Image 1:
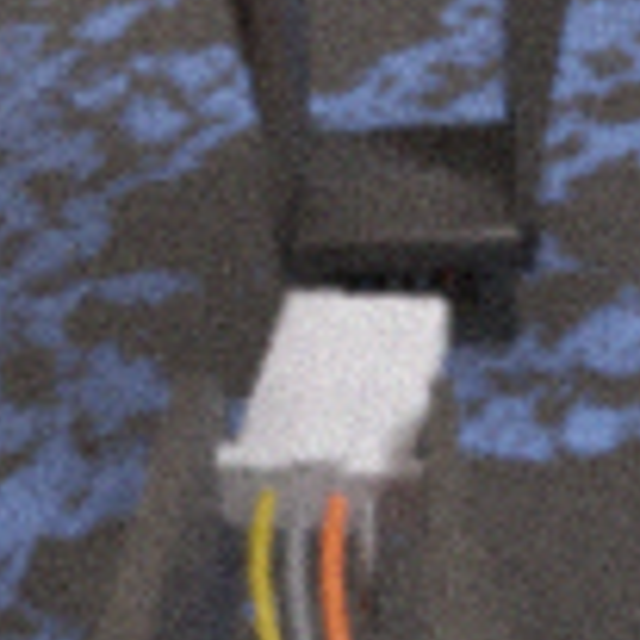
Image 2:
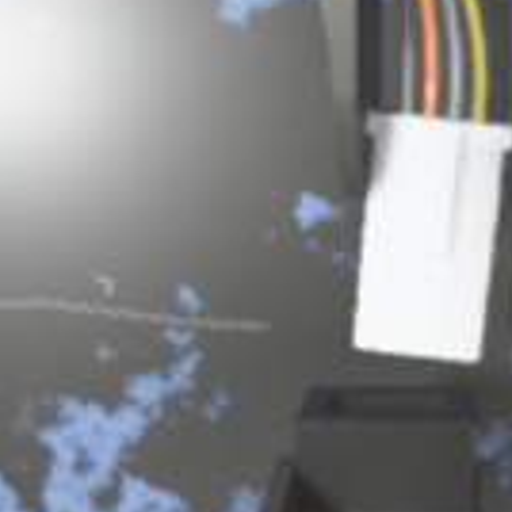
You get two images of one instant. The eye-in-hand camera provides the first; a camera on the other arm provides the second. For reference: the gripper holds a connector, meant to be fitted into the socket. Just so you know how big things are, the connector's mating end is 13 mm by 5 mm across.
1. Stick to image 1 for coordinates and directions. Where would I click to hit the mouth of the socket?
[408, 294]
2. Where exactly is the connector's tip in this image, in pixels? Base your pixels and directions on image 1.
[367, 321]
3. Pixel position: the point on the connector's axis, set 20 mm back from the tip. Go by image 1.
[329, 462]
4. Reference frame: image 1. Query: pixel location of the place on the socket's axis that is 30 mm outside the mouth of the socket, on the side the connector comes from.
[407, 508]
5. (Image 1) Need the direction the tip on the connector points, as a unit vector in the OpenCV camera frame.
[0.09, -0.36, 0.93]
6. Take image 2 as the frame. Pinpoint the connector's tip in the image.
[417, 348]
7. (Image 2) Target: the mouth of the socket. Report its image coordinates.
[388, 403]
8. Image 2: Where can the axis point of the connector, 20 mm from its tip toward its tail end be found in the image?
[437, 162]
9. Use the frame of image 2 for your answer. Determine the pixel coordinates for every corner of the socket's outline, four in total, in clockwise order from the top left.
[332, 394], [448, 395], [448, 412], [326, 411]
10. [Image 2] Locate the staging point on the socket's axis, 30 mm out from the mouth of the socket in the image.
[384, 129]
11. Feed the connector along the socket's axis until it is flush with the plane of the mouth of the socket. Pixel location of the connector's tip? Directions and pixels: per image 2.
[418, 408]
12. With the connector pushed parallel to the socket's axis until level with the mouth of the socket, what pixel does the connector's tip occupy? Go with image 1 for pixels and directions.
[369, 280]
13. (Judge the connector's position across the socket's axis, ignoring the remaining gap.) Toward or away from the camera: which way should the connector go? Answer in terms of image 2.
Away from the camera
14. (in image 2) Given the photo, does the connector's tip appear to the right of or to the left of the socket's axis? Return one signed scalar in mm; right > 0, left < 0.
3
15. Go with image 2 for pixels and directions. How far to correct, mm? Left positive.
3 mm
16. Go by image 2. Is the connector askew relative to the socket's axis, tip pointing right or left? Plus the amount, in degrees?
Left, 6°
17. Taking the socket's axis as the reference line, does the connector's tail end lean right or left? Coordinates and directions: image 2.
Right
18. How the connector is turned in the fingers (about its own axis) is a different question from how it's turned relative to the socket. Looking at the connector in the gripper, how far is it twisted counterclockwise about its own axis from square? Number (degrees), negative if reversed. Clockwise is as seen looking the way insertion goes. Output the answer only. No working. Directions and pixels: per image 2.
0
